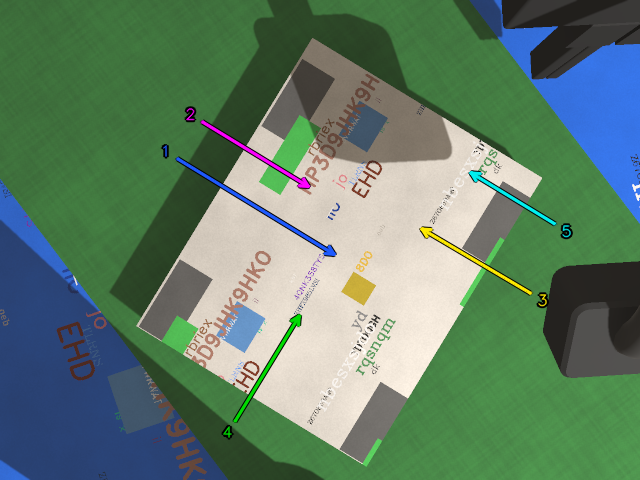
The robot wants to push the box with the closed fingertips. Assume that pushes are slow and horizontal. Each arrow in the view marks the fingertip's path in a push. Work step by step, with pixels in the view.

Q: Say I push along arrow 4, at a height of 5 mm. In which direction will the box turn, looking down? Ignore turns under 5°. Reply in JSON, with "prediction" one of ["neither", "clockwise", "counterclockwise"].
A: Center of mass: (338, 251)
Path: (235, 420) to (299, 316)
The line of the push goes through the center of mass.
That leaves almost no lever to turn it.
Answer: {"prediction": "neither"}
